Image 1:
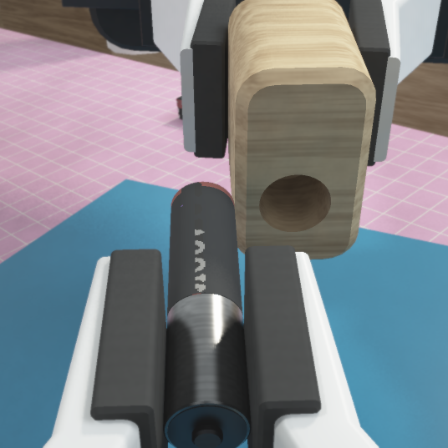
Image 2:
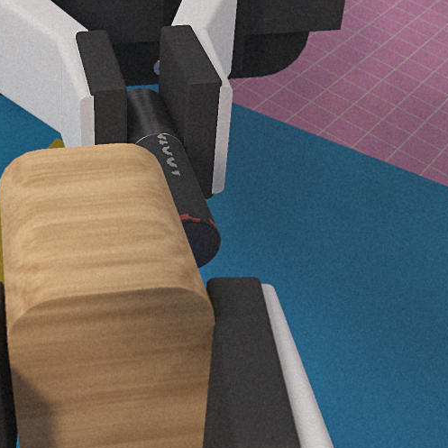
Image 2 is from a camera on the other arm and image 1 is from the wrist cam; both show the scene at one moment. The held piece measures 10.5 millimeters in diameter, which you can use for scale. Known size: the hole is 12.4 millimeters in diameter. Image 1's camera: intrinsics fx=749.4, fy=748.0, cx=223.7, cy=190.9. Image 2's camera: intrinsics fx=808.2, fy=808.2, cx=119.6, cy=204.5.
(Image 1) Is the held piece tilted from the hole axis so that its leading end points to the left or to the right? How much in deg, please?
0°

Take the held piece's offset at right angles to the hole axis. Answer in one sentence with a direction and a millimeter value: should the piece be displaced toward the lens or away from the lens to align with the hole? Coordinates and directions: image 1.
It should be displaced 3.8 mm away from the lens.

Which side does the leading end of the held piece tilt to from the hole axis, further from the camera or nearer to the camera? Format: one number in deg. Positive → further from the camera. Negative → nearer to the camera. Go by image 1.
0
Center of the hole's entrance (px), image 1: (295, 204)
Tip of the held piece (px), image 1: (202, 205)
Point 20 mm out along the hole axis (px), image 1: (310, 285)
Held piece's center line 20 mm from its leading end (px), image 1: (204, 290)
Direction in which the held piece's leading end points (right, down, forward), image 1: [-0.04, -0.59, 0.80]
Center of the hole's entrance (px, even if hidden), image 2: (89, 280)
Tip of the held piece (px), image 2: (188, 247)
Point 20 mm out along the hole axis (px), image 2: (75, 204)
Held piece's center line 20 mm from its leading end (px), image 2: (163, 176)
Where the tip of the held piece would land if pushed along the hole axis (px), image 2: (192, 258)
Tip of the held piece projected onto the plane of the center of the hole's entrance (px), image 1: (202, 195)
